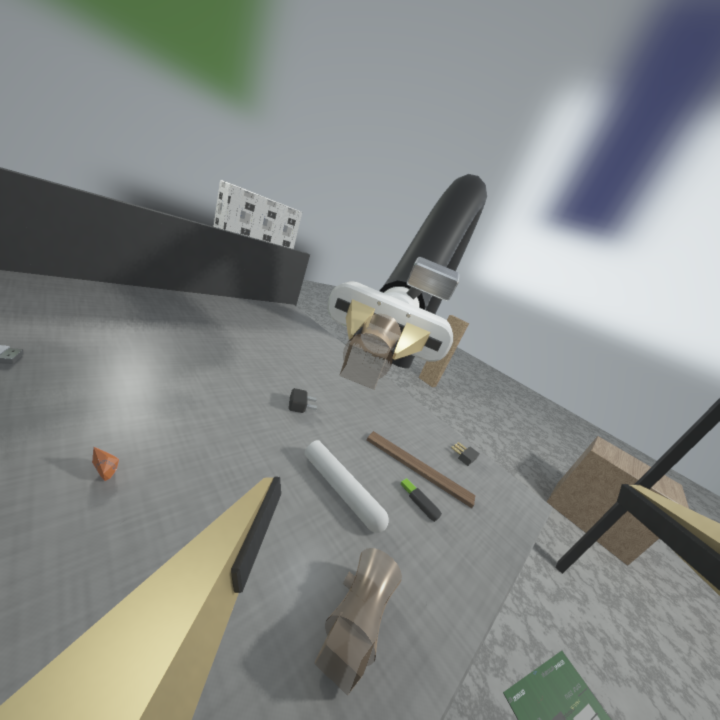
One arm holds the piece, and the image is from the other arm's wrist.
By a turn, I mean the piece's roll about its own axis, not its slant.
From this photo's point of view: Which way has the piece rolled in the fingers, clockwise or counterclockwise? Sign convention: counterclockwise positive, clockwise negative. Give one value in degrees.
2
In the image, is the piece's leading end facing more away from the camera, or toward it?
toward
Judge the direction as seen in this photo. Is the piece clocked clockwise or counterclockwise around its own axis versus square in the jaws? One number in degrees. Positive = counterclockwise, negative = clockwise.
2
